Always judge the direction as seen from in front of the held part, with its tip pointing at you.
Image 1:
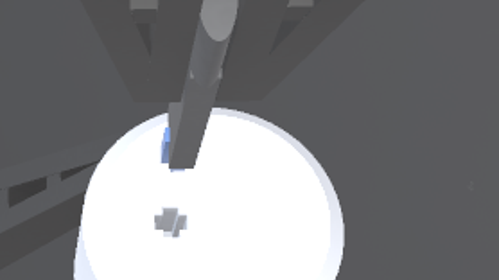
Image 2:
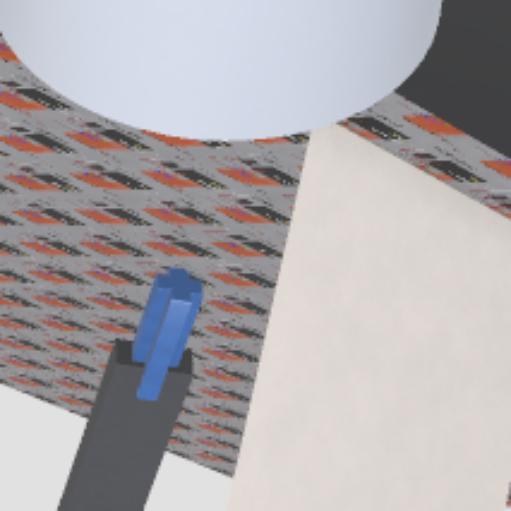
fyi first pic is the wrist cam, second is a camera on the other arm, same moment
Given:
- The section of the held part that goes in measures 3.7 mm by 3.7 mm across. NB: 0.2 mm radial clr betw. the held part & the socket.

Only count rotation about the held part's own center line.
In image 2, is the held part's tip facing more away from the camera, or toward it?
toward
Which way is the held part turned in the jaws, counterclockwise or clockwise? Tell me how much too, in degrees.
0°
